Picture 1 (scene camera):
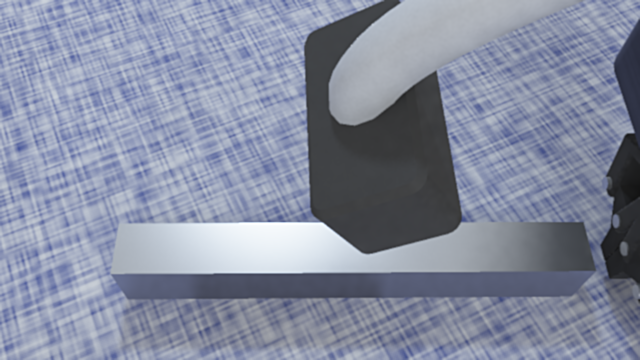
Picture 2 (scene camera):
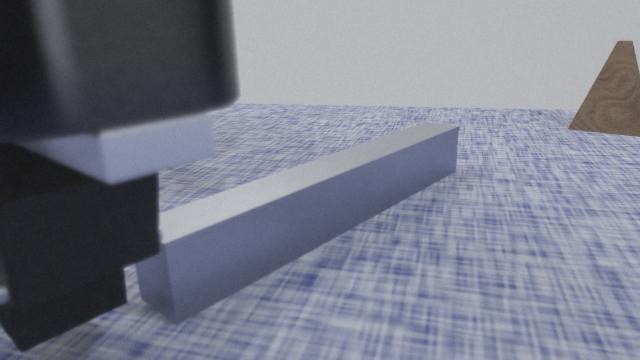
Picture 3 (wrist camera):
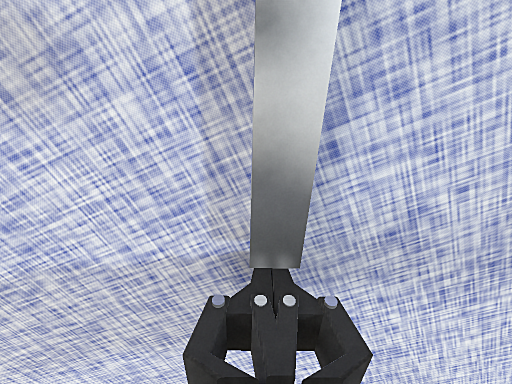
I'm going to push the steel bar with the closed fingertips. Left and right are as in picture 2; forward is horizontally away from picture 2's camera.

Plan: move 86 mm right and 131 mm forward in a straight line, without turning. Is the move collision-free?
No
